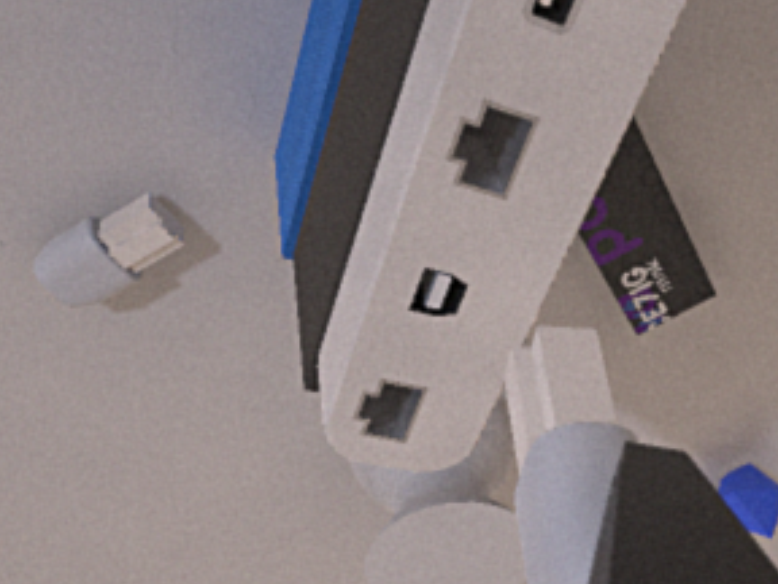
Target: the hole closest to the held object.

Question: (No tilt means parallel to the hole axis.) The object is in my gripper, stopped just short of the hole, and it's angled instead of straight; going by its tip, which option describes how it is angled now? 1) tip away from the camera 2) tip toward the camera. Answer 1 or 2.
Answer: 2
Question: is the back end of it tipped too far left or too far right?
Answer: left
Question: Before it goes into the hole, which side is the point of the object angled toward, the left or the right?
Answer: It's angled toward the right.
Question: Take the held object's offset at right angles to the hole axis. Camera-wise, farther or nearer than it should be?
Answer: Nearer
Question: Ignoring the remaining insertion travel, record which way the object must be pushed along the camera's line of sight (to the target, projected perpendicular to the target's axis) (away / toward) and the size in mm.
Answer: Away, 5 mm
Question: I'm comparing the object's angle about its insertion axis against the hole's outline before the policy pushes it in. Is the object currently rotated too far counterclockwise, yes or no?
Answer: Yes.
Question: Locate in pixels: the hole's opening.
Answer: (495, 151)
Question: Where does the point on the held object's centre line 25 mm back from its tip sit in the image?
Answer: (590, 549)
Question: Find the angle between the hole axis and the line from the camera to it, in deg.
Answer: 31°
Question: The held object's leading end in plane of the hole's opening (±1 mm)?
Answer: No
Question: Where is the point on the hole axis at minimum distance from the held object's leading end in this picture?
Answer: (567, 391)
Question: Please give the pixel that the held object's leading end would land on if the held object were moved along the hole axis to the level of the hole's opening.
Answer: (484, 123)
